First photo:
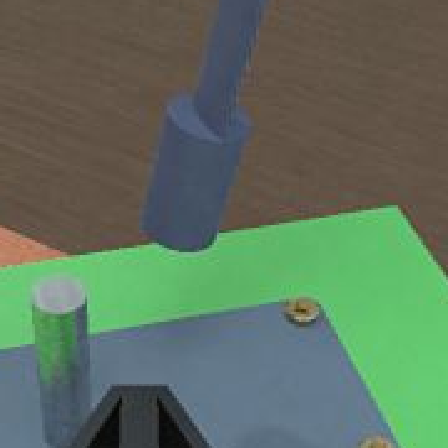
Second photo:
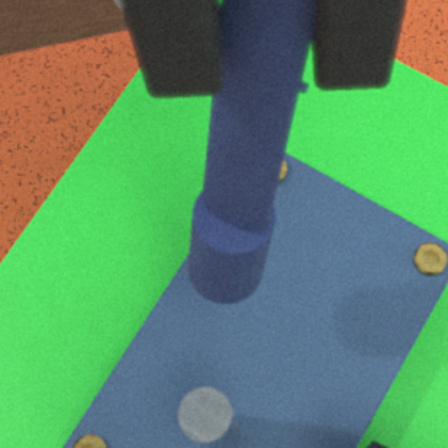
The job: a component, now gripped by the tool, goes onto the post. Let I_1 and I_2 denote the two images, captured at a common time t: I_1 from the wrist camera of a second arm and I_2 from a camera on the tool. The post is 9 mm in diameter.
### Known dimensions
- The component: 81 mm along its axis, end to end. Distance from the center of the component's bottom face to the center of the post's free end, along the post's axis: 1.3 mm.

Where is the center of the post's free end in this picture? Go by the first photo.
(58, 294)
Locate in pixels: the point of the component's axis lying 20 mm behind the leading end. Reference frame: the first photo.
(207, 125)
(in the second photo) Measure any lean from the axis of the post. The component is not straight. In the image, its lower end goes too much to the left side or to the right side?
left
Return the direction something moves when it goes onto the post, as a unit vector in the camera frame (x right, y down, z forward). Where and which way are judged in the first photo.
[-0.01, 0.66, 0.75]
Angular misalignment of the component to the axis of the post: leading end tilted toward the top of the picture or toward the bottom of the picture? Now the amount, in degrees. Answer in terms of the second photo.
8.3° down
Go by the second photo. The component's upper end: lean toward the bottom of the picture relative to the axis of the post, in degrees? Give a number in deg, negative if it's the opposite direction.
-8.3
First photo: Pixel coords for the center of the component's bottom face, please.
(177, 228)
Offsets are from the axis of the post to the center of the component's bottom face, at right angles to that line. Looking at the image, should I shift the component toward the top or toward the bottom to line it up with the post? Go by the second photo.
Shift it toward the bottom of the image.
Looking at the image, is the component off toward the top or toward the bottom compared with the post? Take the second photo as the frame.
It's off toward the top of the image.
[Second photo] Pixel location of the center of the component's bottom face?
(225, 269)
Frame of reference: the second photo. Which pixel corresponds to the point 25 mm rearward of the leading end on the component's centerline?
(235, 205)
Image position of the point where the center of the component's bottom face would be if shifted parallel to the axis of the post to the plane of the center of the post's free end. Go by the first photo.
(177, 234)
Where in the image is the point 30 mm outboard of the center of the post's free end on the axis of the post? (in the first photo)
(47, 130)
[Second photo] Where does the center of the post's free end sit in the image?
(205, 414)
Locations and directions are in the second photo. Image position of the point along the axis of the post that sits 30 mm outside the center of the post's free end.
(188, 388)
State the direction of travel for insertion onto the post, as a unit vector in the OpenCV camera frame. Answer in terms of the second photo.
[0.02, 0.36, 0.93]
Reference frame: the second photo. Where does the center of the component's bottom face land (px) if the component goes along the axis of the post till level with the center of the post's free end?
(225, 271)
